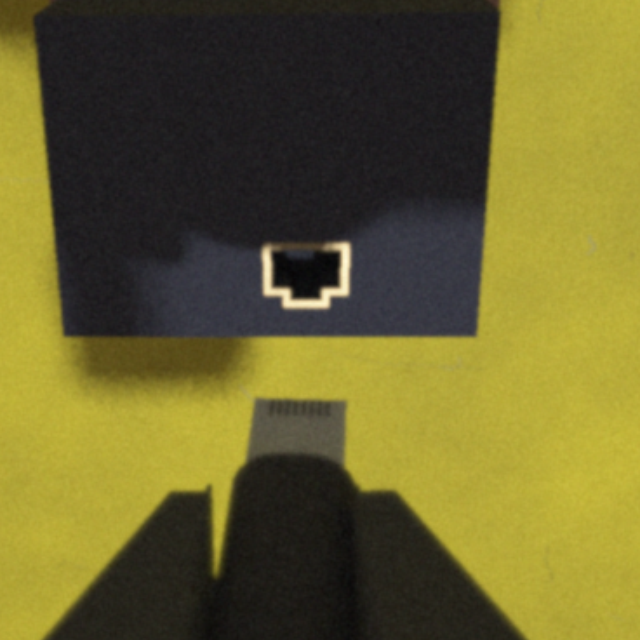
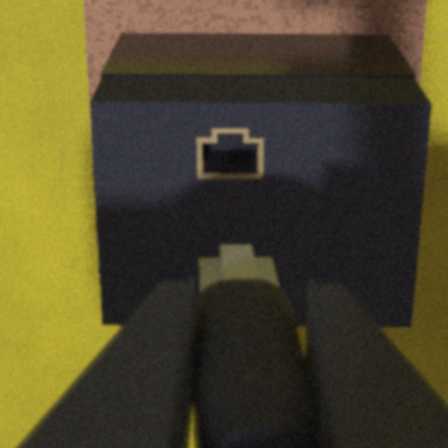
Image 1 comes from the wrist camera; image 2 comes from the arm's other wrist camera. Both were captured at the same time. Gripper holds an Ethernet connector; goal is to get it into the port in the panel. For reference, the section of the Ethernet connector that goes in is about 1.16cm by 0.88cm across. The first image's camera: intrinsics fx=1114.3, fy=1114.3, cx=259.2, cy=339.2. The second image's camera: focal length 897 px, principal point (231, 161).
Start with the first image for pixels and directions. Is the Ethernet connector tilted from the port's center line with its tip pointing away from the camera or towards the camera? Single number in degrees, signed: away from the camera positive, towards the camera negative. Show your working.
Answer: Tip at (300, 419)
30 mm back along its center line: (286, 582)
If it were straight, that would be at (301, 559)
The difference has a component of 24.9 px away from the camera
At about 7.92 px/mm, that's 24.9 / 7.92 = 3.1 mm
Its tail end leans asin(3.1 / 30) = 6° that way, so its tip points towards the camera
Answer: -6

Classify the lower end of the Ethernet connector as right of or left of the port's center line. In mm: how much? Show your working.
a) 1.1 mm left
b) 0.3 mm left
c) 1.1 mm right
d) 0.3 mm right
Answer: Tip at (300, 419), port at (306, 269)
Gap along the axis ≈ 53.1 mm
Pushed straight in, it lands at (299, 270)
Its miss has a component of 6.4 px left
Scale that way ≈ 5.85 px/mm
Offset = 6.4 / 5.85 = 1.1 mm
Answer: a

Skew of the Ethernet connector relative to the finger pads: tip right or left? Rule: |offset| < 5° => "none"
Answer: none

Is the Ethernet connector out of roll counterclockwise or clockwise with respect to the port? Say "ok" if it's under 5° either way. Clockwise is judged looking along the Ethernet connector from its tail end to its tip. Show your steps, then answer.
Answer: Across its tip, its midline runs from (255, 417) to (346, 420)
Matched to the port, that would run from (255, 417) to (346, 420)
So it's rolled about 0°
Answer: ok
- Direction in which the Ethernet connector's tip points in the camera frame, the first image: [0.08, -0.51, 0.86]
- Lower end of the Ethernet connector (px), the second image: (235, 276)
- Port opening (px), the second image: (230, 158)
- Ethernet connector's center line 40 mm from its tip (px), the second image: (254, 405)
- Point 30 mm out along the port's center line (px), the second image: (229, 216)
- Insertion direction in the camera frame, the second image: [0.00, -0.37, 0.93]
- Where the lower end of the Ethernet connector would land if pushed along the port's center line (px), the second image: (235, 158)
